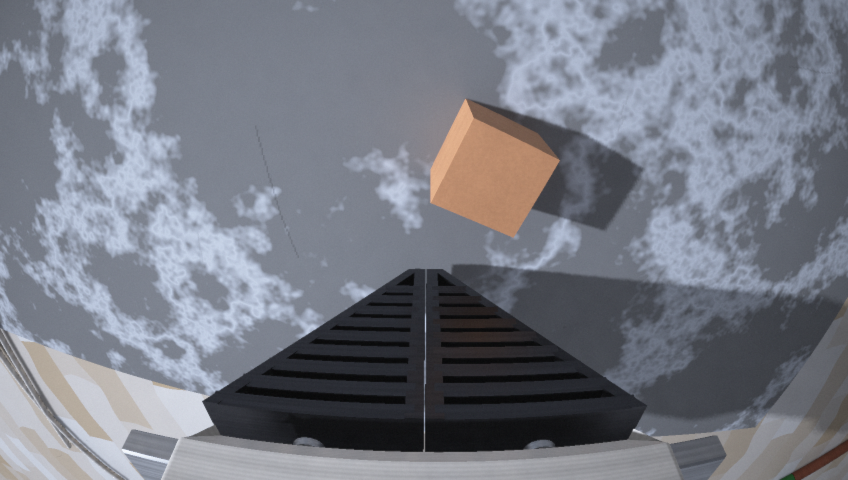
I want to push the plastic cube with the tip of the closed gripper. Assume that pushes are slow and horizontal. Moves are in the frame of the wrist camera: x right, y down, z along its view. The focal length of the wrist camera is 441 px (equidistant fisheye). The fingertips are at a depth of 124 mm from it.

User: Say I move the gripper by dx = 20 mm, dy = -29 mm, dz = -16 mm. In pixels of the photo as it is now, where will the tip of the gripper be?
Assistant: (505, 187)

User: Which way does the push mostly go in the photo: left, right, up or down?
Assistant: up

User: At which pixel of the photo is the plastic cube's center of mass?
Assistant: (489, 164)

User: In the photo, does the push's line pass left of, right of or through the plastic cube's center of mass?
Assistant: Right of it

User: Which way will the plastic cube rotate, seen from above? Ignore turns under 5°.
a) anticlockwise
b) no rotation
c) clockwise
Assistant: a
